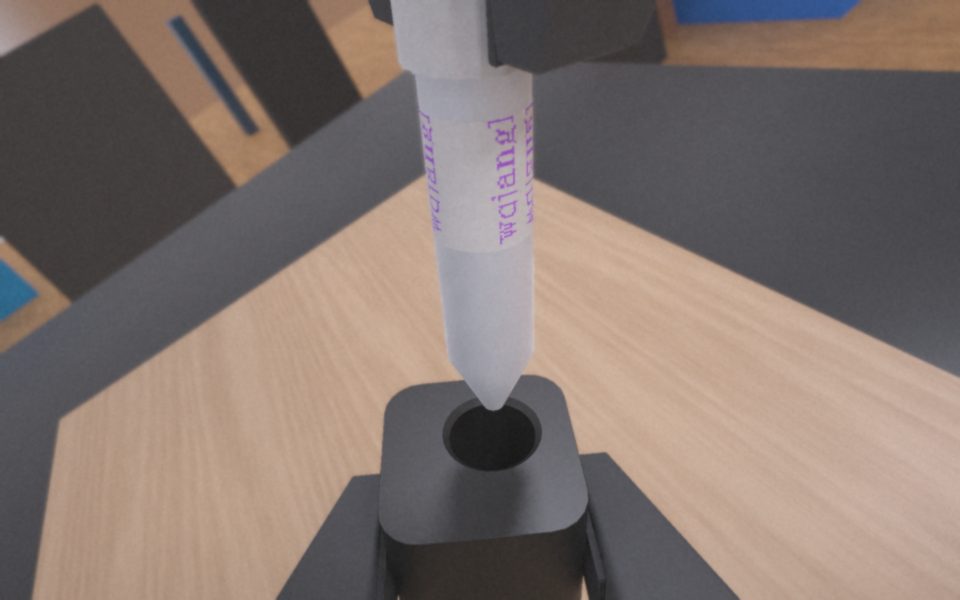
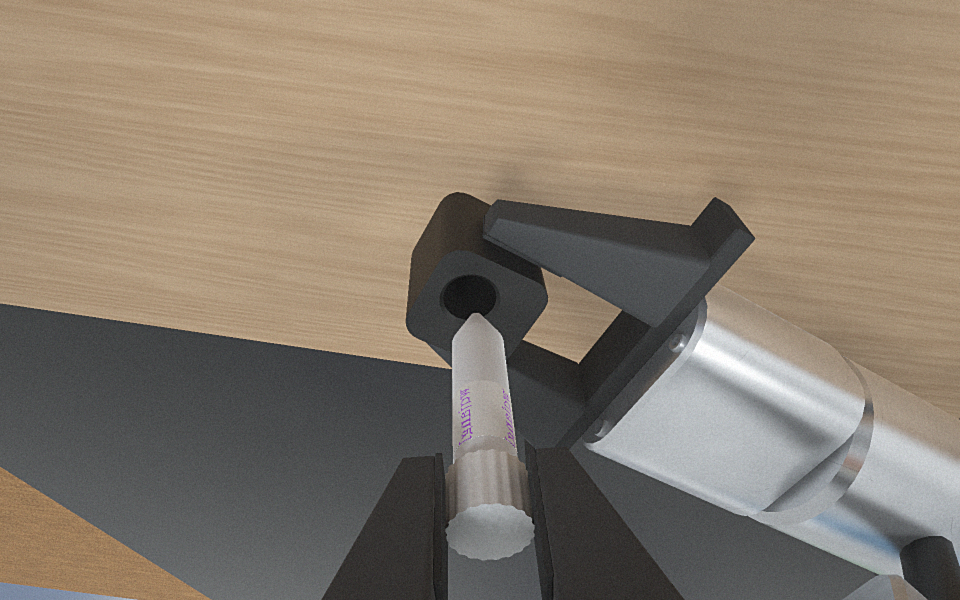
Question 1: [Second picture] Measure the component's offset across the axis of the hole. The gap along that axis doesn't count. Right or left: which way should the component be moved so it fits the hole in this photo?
left
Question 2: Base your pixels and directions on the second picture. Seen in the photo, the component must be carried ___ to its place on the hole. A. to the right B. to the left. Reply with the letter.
B
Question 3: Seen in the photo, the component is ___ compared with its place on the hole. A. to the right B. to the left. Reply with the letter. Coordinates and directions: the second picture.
A
